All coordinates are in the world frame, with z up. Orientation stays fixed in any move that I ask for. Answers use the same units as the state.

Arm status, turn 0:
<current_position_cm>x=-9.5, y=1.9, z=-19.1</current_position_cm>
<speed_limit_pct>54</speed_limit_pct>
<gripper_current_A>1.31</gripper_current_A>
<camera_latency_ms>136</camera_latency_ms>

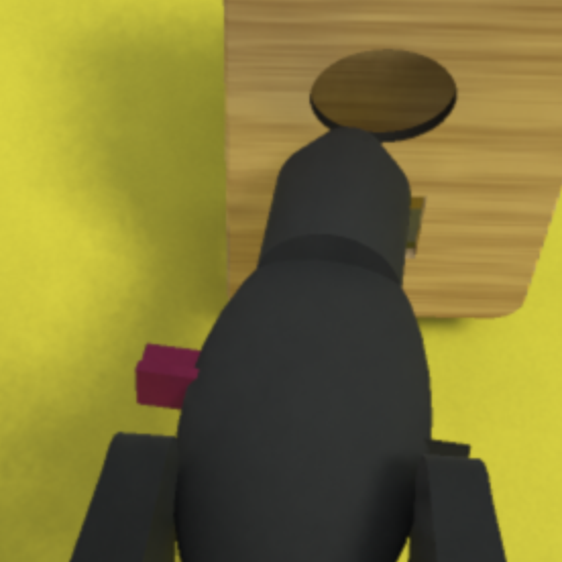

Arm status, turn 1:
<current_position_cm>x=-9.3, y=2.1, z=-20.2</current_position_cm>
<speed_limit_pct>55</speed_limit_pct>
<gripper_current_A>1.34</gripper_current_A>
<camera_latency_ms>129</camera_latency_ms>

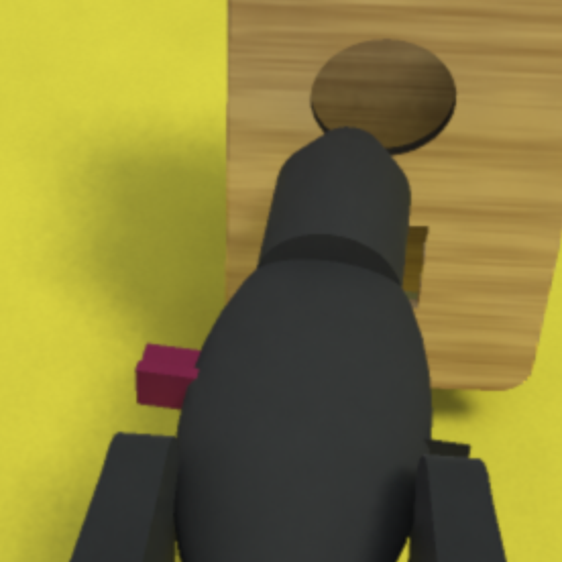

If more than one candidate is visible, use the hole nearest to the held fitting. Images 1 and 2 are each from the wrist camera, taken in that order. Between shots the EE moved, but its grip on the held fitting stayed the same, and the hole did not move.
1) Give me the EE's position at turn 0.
x=-9.5, y=1.9, z=-19.1
